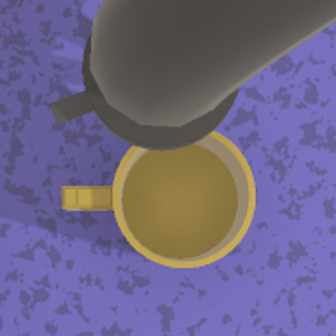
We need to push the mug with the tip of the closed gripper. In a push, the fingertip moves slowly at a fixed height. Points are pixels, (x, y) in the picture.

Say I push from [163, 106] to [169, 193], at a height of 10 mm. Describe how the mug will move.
It slides along with almost no turn.
